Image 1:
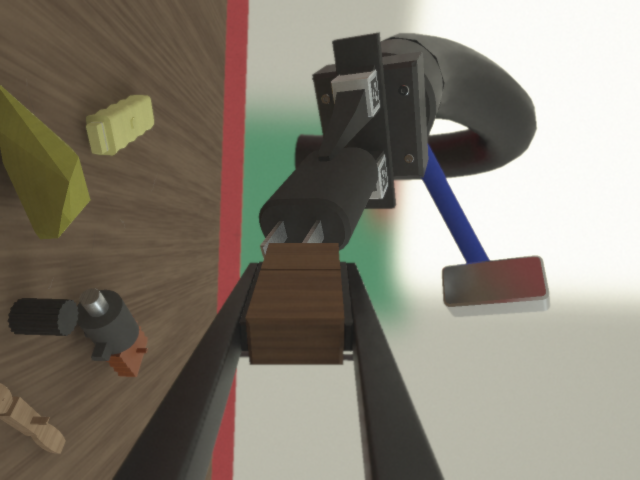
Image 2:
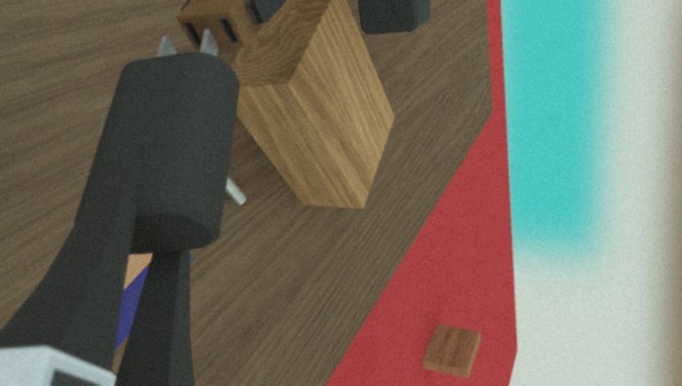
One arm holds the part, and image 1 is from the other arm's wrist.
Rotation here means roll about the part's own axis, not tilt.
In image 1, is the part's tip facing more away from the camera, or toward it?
Toward
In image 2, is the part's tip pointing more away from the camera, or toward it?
Away
